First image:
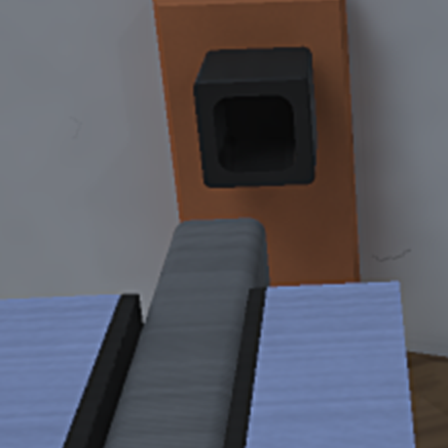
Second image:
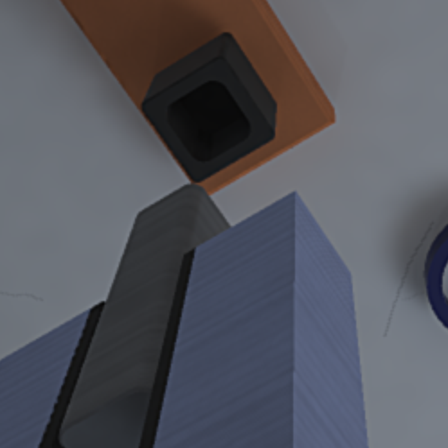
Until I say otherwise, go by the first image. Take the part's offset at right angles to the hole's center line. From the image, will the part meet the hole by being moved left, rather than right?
No
